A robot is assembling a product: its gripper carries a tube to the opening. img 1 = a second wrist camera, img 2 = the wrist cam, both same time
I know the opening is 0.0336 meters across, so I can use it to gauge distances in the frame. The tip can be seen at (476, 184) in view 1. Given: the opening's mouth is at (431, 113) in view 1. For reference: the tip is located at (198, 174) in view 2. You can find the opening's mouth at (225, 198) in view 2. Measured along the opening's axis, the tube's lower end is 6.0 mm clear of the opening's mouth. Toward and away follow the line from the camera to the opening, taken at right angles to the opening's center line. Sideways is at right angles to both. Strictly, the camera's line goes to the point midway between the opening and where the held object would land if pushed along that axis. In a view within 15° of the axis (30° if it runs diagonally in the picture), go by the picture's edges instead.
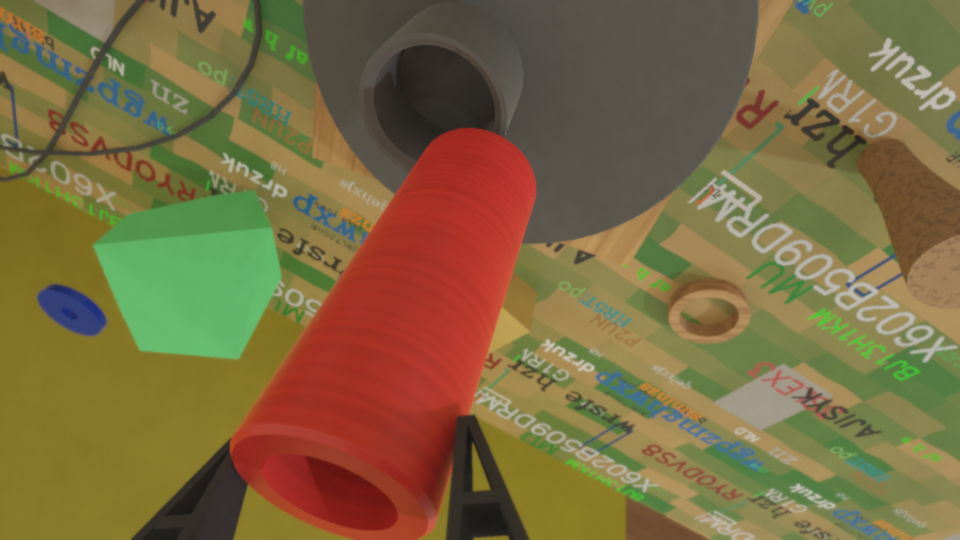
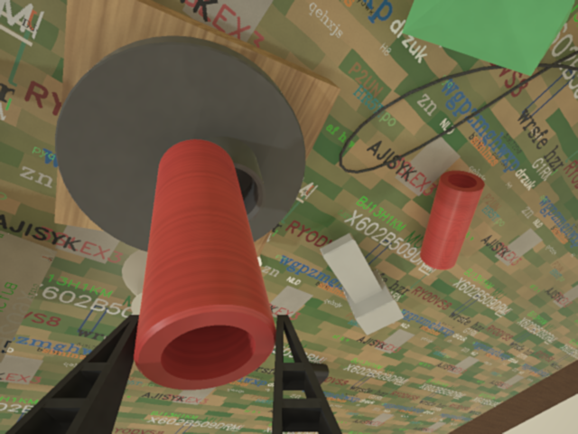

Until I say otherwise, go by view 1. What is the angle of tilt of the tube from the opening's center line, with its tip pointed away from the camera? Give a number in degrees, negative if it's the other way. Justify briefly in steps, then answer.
If it were straight, the tube would be seen about 33° from end-on
It's seen about 35° from end-on
Its tail end leans 35 - 33 = 2° further from the camera, so its tip points nearer to the camera
So: -2

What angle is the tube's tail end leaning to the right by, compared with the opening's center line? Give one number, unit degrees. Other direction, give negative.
-2

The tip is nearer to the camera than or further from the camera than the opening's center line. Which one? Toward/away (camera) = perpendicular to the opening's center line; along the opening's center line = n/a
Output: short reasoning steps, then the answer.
View 1: tip at (476, 184), opening at (431, 113)
View 2: tip at (198, 174), opening at (225, 198)
Let g be the gap along the axis, d the offset away from view 1's camera, and s the offset to the right in view 1
s ≈ 19.3 mm
In view 1 it looks 8.3 mm out along the axis: 0.48 g + 0.87 d - 0.12 s = 8.3
In view 2 it looks -11.9 mm out along the axis: 0.55 g - 0.69 d - 0.46 s = -11.9
Solving: g = 5.8 mm, d = 9.0 mm
So: further
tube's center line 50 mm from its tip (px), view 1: (415, 312)
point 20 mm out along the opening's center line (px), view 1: (408, 148)
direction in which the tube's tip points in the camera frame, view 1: [0.24, -0.64, 0.73]
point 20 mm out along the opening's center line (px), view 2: (228, 222)
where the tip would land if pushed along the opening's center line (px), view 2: (198, 167)
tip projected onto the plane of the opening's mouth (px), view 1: (480, 173)
